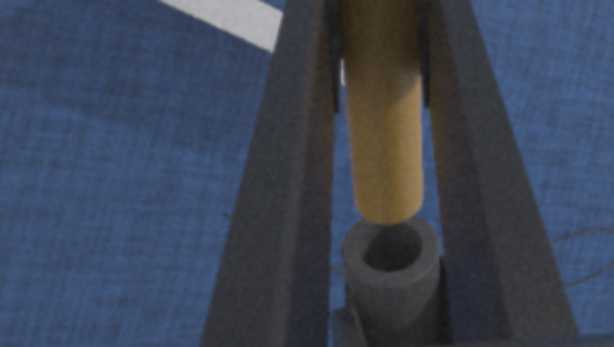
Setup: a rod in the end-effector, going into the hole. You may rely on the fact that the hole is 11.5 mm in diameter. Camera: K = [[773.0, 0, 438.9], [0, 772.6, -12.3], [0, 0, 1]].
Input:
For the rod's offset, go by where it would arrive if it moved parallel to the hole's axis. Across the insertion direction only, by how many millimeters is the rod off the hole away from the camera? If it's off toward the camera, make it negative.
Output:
-4.3 mm
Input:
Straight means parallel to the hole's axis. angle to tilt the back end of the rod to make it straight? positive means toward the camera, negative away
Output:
-2°
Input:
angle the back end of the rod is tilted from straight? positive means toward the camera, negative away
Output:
+2°
